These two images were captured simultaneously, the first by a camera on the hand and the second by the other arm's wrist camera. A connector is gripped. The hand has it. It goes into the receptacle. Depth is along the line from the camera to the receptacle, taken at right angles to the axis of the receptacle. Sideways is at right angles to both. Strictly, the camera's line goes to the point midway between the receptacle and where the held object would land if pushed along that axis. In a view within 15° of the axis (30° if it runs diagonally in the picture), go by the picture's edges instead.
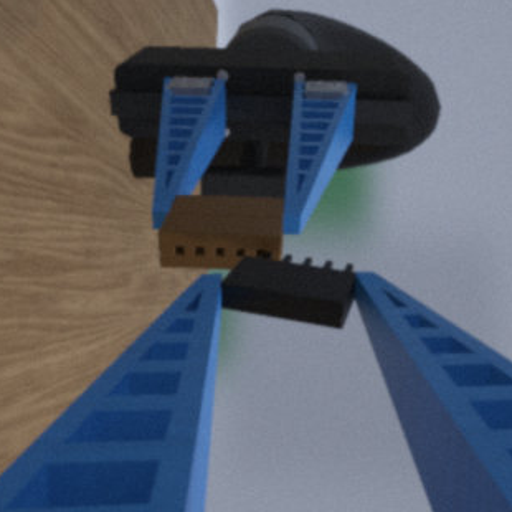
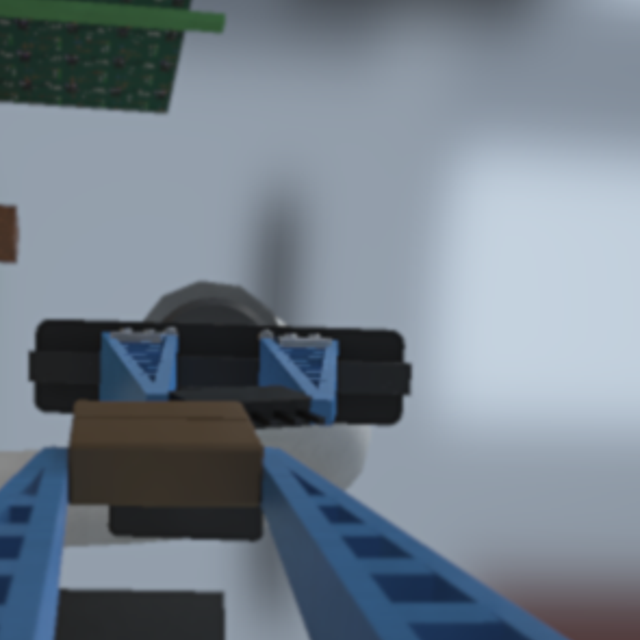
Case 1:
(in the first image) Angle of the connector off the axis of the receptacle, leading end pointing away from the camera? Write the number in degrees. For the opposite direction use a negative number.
4.5
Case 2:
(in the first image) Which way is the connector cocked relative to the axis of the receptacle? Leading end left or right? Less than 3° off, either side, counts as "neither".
Right
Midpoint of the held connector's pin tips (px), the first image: (309, 260)
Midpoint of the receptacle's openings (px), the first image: (219, 252)
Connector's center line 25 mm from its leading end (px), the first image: (279, 305)
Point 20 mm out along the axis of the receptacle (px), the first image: (206, 295)
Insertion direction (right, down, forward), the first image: [0.04, -0.39, 0.92]
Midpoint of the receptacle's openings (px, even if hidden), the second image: (157, 427)
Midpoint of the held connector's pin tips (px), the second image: (274, 424)
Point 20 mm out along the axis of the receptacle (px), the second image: (152, 397)
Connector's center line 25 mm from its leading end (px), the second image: (224, 401)
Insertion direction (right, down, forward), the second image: [0.04, 0.19, -0.98]
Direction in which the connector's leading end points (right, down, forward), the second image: [0.28, 0.08, -0.96]
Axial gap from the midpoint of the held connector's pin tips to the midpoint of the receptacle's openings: 3.1 mm
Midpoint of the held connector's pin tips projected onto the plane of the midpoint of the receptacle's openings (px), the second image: (277, 429)
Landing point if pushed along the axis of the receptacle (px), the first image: (309, 254)
